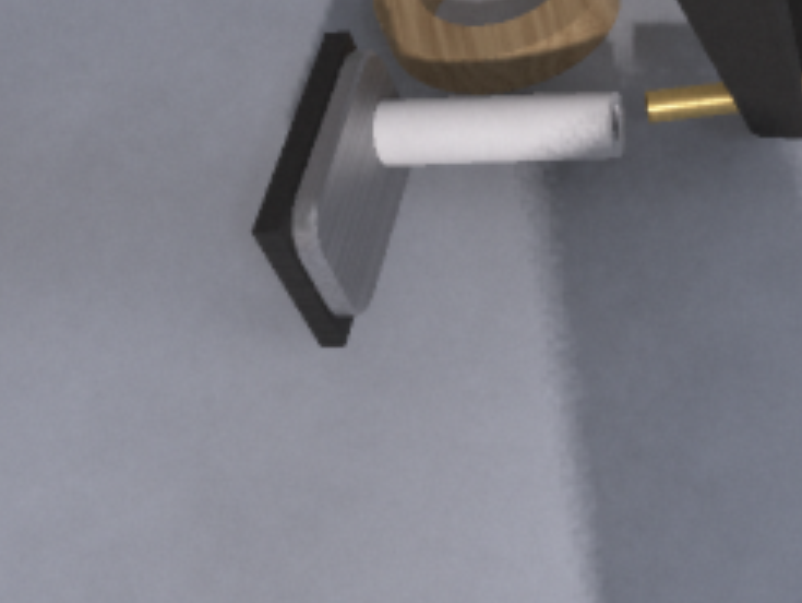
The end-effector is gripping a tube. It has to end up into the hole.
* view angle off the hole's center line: 76°
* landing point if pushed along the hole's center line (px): (612, 108)
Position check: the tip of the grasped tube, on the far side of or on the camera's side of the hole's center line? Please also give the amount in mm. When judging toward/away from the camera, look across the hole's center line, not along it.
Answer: Can't tell exactly from this view: somewhere between 9 mm to the camera's side and 3 mm to the far side. A closer look or another angle would help.
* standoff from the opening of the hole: 7 mm
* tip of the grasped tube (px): (647, 107)
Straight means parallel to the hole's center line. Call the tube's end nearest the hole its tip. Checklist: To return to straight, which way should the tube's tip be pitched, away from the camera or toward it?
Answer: The tip should be pitched 18° away from the camera.
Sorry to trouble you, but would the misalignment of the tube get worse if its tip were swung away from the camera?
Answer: No
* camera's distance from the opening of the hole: 31.9 cm
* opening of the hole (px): (617, 124)
